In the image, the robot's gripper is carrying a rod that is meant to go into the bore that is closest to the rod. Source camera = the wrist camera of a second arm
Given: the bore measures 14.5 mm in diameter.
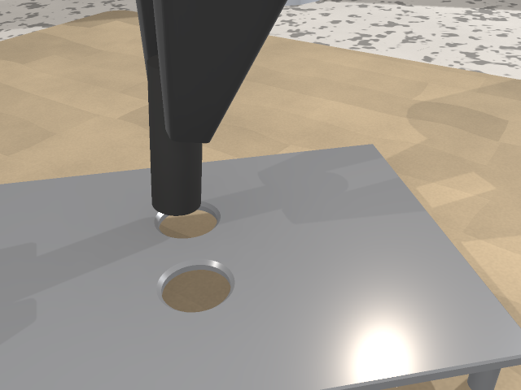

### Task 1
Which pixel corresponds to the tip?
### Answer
(176, 202)
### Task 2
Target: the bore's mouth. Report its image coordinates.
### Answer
(187, 218)
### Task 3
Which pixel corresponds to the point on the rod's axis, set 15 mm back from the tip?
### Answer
(176, 146)
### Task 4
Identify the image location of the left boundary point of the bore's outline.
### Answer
(157, 222)
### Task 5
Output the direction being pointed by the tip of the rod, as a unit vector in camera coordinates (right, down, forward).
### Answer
[-0.08, 0.85, 0.53]
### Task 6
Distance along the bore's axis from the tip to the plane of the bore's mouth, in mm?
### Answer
5.3 mm
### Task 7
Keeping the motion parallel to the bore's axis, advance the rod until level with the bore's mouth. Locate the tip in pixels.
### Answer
(178, 220)
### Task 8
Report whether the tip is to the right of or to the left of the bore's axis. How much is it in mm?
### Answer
left, 2.1 mm
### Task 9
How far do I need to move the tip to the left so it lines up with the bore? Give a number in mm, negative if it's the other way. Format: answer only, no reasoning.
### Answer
-2.1
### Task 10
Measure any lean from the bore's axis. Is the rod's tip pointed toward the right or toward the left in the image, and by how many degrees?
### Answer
Toward the left, 6°
